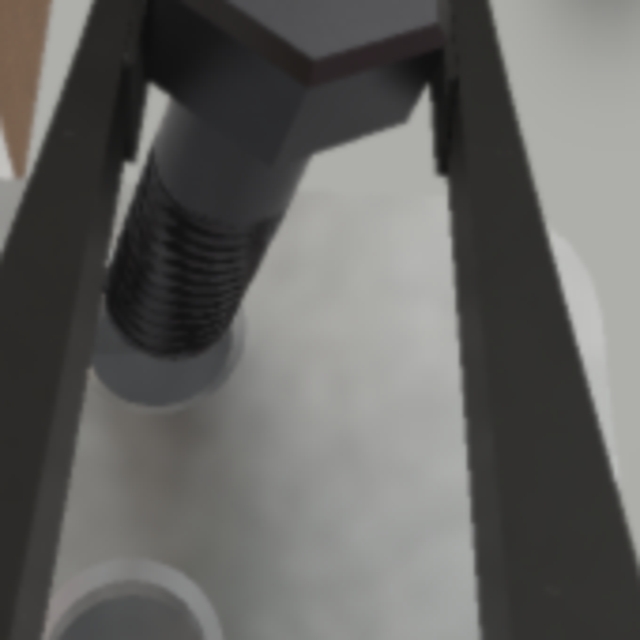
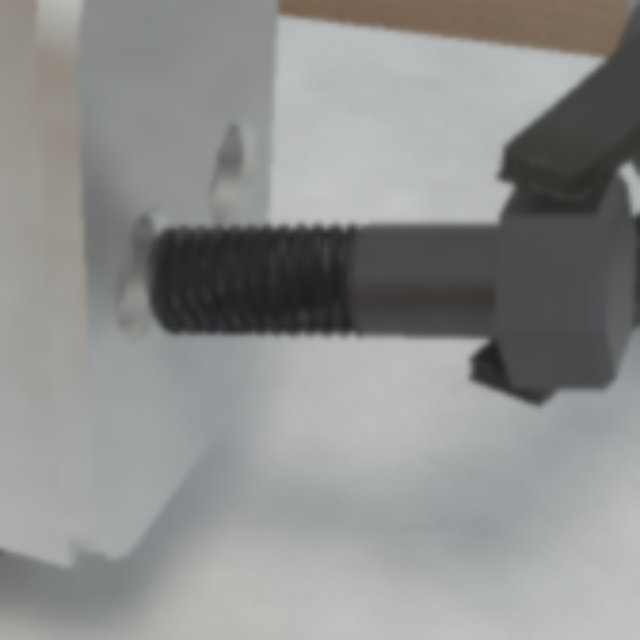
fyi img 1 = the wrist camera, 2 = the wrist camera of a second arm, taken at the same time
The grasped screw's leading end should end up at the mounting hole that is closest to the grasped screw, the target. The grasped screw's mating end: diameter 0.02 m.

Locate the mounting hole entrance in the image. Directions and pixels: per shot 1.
(159, 329)
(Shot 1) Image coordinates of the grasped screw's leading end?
(168, 298)
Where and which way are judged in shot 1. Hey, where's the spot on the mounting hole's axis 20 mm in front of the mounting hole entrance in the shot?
(155, 257)
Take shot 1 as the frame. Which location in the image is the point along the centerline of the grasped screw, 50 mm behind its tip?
(249, 107)
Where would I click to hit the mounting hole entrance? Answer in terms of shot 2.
(144, 275)
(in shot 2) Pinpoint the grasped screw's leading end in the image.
(168, 280)
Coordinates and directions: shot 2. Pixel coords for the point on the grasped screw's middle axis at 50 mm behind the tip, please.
(430, 281)
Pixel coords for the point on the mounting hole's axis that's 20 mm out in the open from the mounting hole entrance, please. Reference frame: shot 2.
(245, 299)
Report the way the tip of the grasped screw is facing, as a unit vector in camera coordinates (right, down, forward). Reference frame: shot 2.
[-0.94, -0.08, 0.33]
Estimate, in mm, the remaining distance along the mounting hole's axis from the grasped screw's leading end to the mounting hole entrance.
5.5 mm
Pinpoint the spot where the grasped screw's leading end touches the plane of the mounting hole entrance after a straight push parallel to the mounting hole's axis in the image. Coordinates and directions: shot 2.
(140, 274)
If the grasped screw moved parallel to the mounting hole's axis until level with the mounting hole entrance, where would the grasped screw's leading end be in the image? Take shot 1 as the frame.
(169, 317)
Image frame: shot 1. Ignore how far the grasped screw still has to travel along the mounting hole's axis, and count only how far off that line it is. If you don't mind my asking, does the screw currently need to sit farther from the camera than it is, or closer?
closer
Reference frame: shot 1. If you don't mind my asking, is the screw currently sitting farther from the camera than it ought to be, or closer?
farther
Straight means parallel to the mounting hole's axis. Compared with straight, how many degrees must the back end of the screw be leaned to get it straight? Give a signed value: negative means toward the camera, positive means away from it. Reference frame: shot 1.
+3°
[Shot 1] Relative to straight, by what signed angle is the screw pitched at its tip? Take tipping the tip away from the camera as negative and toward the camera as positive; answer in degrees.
-3°
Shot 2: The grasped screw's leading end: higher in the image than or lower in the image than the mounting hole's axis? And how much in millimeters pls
higher, 0.1 mm
